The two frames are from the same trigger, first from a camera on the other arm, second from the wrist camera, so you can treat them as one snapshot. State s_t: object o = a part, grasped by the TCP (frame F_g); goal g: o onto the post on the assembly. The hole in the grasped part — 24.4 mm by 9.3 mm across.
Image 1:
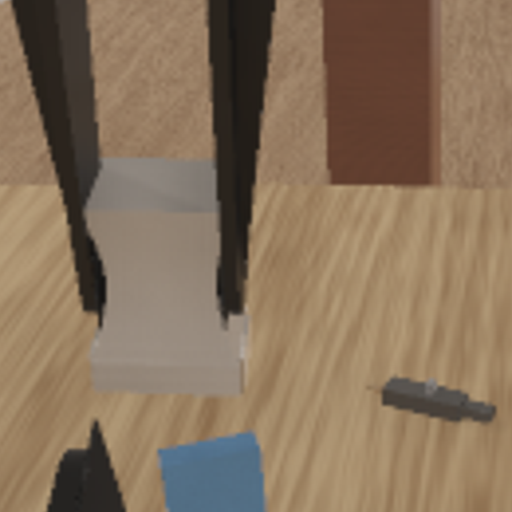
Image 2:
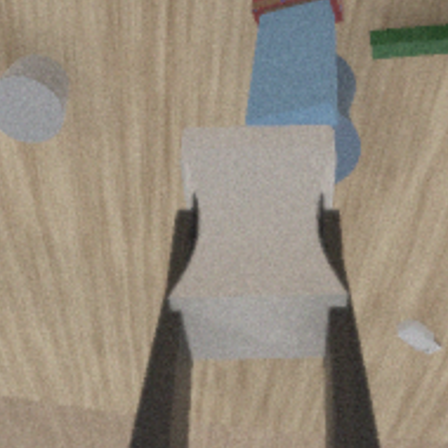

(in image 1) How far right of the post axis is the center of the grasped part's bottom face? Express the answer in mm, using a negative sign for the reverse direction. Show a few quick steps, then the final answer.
Leading end at (172, 369), post at (208, 448)
Gap along the axis ≈ 18.4 mm
Pushed straight on, it lands at (181, 438)
Its miss has a component of 26.4 px left
Scale that way ≈ 4.34 px/mm
Offset = 26.4 / 4.34 = 6.1 mm
Answer: -6.1
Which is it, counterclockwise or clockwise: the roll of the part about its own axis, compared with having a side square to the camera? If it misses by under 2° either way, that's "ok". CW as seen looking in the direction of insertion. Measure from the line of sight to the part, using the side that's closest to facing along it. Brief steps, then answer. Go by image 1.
Across its leading end, its midline runs from (98, 367) to (247, 372)
Square to the camera, that would run from (97, 375) to (247, 365)
So it's rolled about 9° clockwise
Answer: Clockwise
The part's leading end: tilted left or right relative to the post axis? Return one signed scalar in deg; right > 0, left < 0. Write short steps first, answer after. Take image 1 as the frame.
Leading end at (172, 369)
30 mm back along its center line: (166, 254)
If it were straight, that would be at (158, 248)
The difference has a component of 7.4 px right
At about 4.72 px/mm, that's 7.4 / 4.72 = 1.6 mm
Its back end leans asin(1.6 / 30) = 3° that way, so its leading end points left
Answer: -3
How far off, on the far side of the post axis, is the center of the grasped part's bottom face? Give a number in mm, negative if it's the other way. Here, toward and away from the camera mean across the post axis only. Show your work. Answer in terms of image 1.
Image 1: leading end at (172, 369), post at (208, 448)
Image 2: leading end at (258, 154), post at (291, 123)
Let g be the gap along the axis, d the offset away from image 1's camera, and s the offset to the right in image 1
s ≈ -6.1 mm
In image 1 it looks 18.5 mm out along the axis: 0.83 g + 0.55 d + 0.01 s = 18.5
In image 2 it looks 7.7 mm out along the axis: 0.61 g - 0.77 d - 0.17 s = 7.7
Solving: g = 18.4 mm, d = 5.9 mm
Answer: 5.9
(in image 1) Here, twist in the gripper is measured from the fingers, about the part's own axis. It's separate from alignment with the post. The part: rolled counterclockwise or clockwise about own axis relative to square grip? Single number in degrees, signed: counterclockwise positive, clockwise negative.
0
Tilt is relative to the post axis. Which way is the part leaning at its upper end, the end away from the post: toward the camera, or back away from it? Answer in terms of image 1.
Toward the camera
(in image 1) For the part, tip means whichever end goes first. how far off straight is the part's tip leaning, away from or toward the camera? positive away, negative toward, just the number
+6°
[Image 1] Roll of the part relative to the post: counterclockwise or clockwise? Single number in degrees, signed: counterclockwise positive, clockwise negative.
-18
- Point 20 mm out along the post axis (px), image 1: (200, 373)
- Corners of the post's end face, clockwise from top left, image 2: (244, 121), (330, 102), (338, 125), (254, 143)
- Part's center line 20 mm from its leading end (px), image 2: (258, 221)
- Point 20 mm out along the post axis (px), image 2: (288, 175)
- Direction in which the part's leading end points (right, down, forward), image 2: [-0.03, -0.79, 0.62]
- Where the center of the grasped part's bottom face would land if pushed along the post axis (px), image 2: (263, 107)
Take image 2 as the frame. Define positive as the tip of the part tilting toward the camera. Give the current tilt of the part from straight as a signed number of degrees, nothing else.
5
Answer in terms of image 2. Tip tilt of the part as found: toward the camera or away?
As found, the tip is tilted 5° toward the camera.
